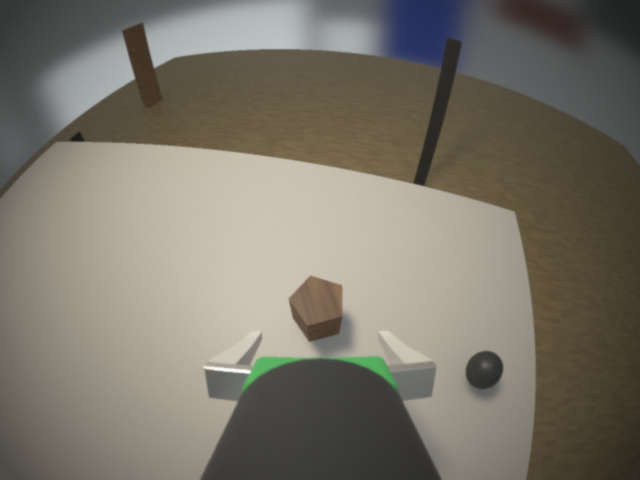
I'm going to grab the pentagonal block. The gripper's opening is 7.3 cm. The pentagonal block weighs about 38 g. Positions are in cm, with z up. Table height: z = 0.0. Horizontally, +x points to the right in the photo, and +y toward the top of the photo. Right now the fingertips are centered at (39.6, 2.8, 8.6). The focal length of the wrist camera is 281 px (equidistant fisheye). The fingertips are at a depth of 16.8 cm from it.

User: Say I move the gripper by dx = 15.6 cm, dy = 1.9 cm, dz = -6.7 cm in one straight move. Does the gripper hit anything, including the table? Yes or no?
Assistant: No

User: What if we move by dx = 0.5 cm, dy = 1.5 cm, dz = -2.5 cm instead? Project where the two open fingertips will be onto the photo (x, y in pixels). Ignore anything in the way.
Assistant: (277, 327) and (377, 326)

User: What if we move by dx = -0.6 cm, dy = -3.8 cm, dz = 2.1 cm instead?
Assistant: (237, 388) and (379, 389)

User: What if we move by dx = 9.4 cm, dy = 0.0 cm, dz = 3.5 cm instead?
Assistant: (427, 310) and (528, 299)

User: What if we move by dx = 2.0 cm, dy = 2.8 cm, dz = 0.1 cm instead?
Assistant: (296, 296) and (403, 294)

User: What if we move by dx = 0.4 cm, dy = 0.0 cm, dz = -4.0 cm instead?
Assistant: (277, 353) and (373, 352)

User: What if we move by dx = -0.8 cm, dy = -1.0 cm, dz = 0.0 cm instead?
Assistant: (248, 349) and (367, 350)

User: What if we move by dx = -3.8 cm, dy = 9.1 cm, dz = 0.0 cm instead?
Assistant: (230, 226) and (318, 225)

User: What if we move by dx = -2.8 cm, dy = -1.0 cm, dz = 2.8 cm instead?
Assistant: (202, 331) and (336, 336)
